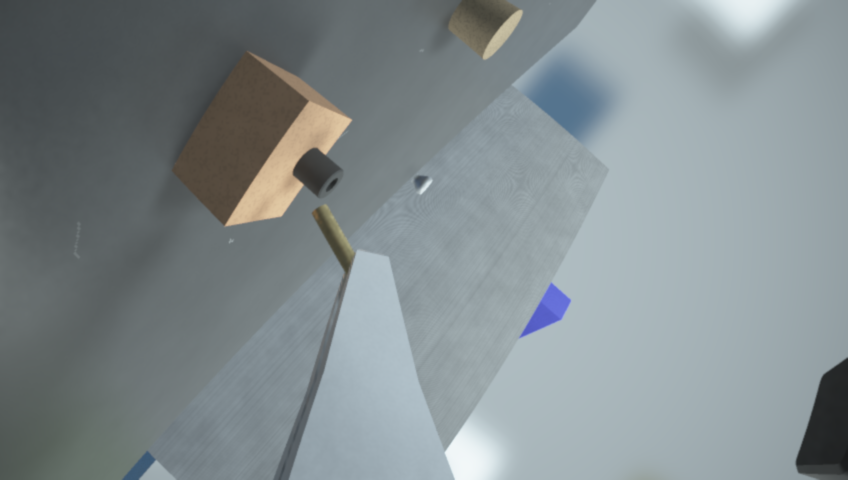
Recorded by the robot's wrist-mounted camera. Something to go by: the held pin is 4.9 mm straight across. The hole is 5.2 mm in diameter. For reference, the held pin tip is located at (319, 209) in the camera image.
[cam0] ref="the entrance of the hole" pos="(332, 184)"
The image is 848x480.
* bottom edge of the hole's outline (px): (326, 191)
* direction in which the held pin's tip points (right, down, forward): [-0.52, -0.84, 0.11]
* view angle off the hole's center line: 74°
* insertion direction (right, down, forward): [-0.76, -0.65, 0.03]
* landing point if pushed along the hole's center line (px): (310, 202)
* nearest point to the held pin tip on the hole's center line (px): (340, 192)
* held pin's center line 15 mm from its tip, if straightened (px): (360, 245)
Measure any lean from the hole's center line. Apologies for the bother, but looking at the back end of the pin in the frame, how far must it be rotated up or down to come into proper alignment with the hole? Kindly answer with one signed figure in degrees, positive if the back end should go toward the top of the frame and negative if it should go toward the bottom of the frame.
+18°
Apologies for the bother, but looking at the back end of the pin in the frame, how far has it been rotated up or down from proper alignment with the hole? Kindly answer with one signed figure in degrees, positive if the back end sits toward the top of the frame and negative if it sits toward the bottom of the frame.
-18°
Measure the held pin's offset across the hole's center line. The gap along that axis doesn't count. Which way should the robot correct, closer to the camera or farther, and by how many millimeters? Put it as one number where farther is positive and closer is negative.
+5 mm
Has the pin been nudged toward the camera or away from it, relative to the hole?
Toward it
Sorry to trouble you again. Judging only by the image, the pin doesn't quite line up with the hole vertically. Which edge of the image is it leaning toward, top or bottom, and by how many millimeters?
Bottom, 7 mm
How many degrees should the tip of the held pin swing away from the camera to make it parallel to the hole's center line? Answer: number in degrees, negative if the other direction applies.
-4
